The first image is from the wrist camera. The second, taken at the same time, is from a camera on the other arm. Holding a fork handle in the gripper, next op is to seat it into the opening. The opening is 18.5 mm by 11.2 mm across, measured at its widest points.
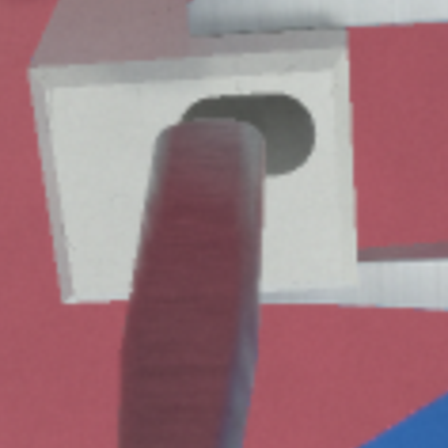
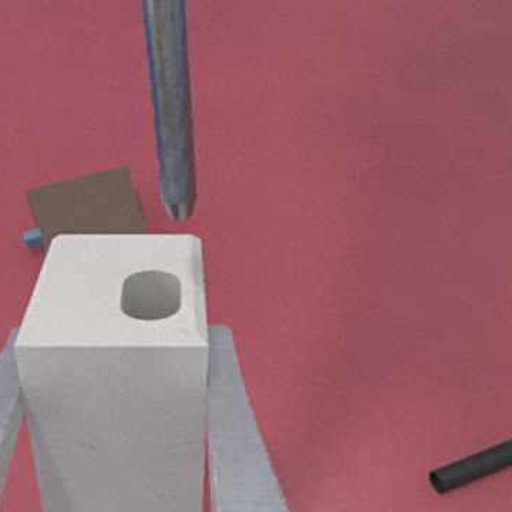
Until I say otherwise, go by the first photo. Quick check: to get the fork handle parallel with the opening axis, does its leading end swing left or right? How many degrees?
1° right
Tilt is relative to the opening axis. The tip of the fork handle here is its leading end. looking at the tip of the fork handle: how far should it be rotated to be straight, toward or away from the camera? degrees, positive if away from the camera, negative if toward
+5°
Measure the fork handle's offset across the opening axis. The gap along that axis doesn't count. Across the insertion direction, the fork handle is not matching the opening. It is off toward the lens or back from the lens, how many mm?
Toward the lens, 4.8 mm.
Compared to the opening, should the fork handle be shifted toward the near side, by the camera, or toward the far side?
Toward the far side, 4.8 mm.
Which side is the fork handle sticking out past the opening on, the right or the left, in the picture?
left
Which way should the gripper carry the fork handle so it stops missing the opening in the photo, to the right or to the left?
It should carry it to the right.
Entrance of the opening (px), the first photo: (246, 136)
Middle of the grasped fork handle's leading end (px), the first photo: (211, 134)
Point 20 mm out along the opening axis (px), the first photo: (241, 190)
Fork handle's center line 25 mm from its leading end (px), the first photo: (202, 225)
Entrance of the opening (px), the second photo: (151, 293)
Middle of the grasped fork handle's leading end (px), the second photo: (181, 210)
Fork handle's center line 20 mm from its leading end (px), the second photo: (171, 94)
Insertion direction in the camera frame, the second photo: [0.00, 0.82, 0.57]
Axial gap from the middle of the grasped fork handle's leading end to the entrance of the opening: 15.3 mm
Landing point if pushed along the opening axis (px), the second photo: (180, 284)
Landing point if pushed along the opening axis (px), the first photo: (216, 96)
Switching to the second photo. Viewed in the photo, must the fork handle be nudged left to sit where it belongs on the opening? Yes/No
Yes
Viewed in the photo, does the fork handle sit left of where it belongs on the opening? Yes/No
No
